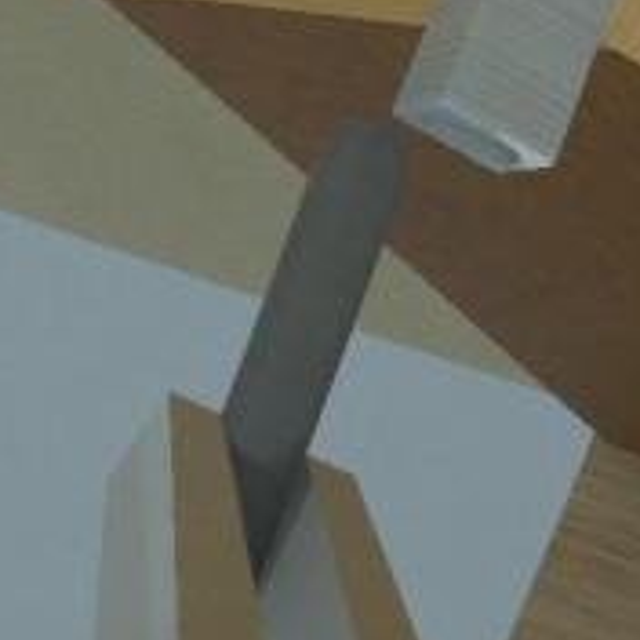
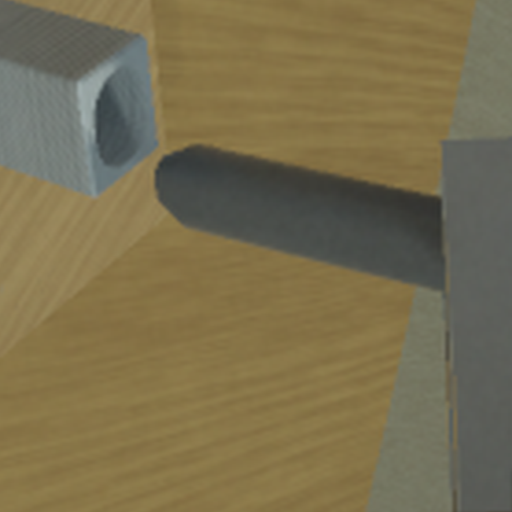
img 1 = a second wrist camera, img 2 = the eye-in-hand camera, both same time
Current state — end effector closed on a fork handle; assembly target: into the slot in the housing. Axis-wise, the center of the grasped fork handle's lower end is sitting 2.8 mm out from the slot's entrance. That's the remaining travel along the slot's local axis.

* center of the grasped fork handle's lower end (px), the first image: (376, 125)
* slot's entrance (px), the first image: (471, 140)
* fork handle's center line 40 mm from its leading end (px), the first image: (251, 465)
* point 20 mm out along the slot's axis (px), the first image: (404, 303)
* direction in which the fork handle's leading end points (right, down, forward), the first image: [0.36, -0.91, 0.19]
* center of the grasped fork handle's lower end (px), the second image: (166, 179)
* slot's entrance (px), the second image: (121, 116)
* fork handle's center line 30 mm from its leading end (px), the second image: (386, 232)
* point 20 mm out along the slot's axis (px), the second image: (266, 159)
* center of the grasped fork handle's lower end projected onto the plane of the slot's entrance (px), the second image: (147, 173)
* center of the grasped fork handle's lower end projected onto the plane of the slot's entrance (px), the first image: (385, 103)
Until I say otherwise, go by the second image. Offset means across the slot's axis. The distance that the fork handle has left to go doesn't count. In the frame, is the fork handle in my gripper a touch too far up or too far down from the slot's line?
down
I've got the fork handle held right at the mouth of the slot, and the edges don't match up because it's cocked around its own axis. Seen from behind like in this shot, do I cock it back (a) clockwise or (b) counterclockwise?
b
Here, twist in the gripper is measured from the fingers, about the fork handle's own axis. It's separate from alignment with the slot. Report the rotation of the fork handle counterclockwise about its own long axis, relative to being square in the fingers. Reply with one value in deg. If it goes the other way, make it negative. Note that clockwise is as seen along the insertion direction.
-6
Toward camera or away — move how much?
8.9 mm toward the camera.
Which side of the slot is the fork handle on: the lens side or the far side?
the far side
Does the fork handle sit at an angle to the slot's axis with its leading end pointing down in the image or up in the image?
down
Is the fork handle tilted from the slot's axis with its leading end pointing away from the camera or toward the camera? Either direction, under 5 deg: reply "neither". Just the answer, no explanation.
neither
